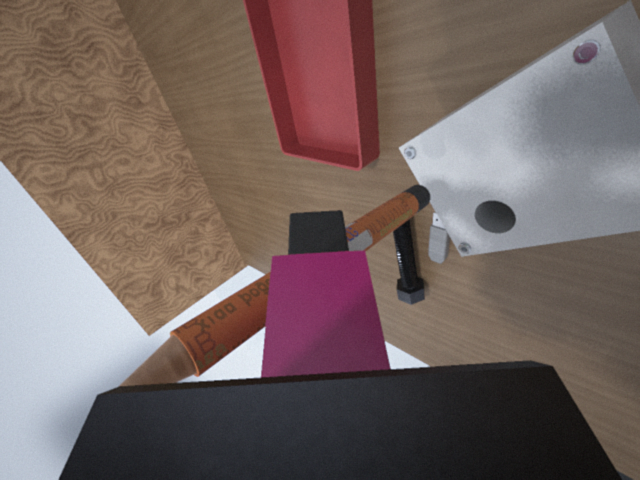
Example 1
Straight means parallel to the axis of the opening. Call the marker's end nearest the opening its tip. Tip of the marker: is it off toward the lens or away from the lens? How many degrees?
Away from the lens, 11°
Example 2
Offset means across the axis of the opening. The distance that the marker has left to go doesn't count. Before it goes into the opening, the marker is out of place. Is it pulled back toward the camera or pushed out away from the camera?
Pulled back
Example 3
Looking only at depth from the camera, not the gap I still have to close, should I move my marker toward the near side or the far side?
Toward the far side.
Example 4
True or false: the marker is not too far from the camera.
True
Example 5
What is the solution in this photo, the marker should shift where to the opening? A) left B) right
B
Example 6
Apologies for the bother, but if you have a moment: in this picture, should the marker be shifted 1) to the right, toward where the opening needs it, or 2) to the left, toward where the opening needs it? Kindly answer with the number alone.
1
